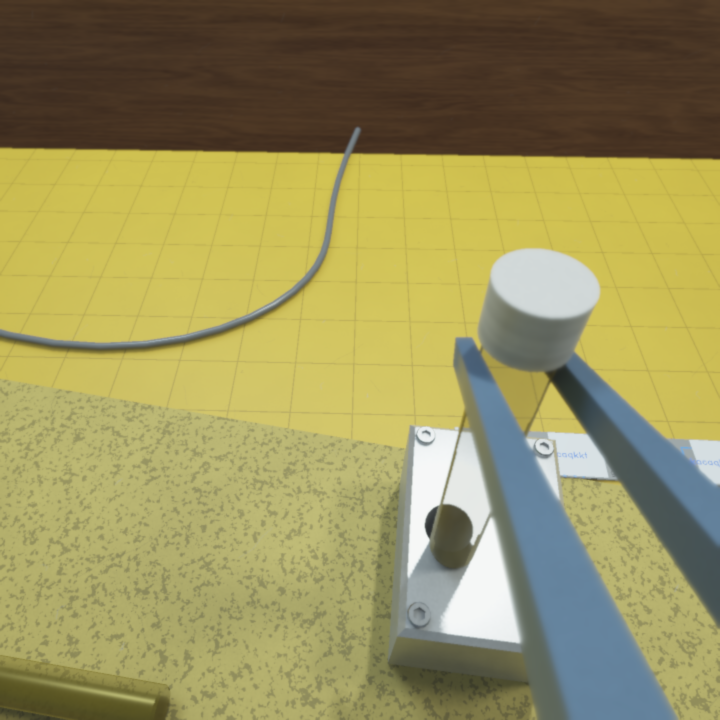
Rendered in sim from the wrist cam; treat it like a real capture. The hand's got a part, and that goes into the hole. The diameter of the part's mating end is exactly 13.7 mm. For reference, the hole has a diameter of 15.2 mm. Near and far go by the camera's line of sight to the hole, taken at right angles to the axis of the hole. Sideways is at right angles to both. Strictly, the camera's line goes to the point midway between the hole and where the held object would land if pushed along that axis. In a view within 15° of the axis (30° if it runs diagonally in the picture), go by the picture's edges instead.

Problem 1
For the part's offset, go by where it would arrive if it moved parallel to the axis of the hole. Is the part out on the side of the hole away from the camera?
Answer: No
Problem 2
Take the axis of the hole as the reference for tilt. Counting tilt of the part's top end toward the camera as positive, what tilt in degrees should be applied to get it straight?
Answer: 3°
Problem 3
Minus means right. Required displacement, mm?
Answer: 3.1 mm
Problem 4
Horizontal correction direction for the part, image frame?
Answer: left
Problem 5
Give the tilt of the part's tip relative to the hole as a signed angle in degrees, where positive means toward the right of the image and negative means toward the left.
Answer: +2°
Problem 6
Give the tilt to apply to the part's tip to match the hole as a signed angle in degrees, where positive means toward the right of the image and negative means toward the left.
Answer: -2°
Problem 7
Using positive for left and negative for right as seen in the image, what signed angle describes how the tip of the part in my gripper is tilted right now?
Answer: -2°
